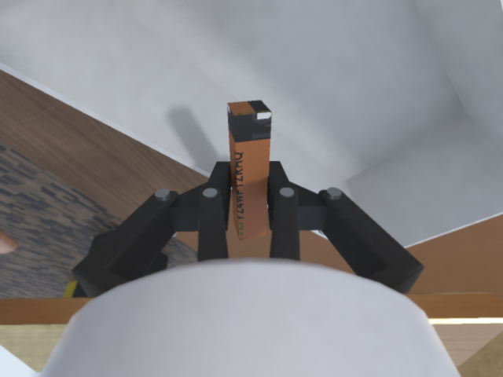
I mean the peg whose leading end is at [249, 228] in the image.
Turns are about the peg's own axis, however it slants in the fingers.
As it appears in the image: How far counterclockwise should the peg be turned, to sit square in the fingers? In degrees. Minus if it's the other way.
-14
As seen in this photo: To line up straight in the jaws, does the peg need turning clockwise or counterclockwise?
clockwise
